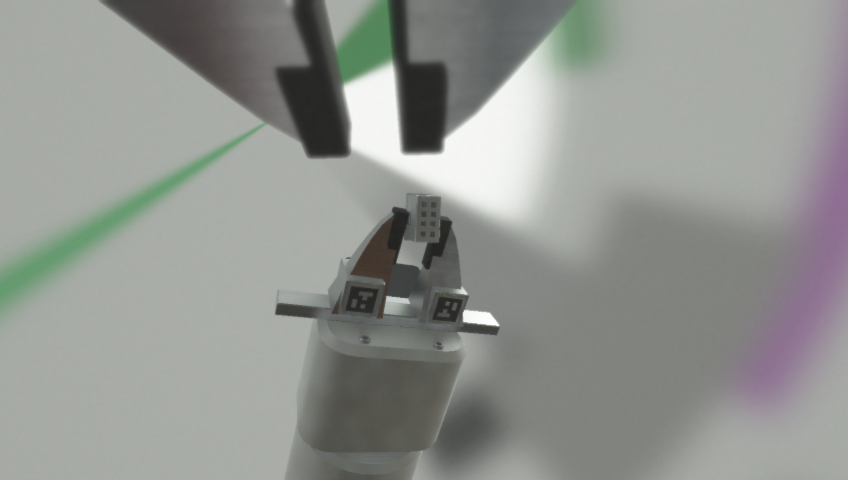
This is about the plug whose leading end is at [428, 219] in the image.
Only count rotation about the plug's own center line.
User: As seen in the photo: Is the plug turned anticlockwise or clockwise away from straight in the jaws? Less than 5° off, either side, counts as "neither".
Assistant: Anticlockwise
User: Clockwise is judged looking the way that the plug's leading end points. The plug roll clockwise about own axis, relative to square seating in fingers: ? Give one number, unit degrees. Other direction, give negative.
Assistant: 8.7
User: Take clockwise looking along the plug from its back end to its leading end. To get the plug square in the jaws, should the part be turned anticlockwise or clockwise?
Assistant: Anticlockwise
